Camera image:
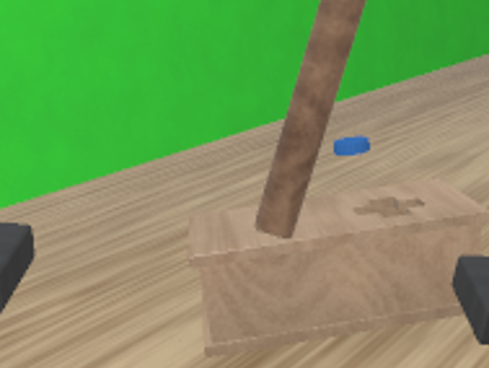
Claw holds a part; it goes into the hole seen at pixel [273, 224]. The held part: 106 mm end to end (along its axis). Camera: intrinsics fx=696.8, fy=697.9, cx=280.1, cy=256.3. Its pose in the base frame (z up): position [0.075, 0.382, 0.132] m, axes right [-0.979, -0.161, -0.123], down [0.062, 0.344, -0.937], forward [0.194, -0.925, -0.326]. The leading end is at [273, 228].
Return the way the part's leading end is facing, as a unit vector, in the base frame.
[0.39, 0.13, -0.91]
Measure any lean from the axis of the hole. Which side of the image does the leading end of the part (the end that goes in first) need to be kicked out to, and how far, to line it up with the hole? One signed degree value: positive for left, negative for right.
-24°
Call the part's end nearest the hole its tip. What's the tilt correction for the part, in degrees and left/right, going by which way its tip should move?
24° right
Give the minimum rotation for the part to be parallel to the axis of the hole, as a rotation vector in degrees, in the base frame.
[-7, 23, 0]
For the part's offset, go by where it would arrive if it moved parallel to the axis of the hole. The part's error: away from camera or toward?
Toward the camera.
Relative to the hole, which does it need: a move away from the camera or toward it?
away
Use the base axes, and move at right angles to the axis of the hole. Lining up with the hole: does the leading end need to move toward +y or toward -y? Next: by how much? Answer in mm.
Hard to tell from this view: probably between 41.0 mm -y and 27.0 mm -y. I'd look again from closer, or from another side.
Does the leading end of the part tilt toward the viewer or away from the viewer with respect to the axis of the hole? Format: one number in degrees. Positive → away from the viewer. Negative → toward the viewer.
-3
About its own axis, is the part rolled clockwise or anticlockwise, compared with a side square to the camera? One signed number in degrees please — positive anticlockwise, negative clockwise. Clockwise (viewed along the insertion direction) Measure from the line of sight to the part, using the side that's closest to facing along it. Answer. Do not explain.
16
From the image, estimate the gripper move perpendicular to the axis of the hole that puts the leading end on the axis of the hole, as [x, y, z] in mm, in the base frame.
[7.4, -35.7, 0.0]
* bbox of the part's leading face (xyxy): [256, 219, 290, 238]
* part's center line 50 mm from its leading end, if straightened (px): [255, 97]
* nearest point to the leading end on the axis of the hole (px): [270, 204]
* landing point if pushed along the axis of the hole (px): [276, 250]
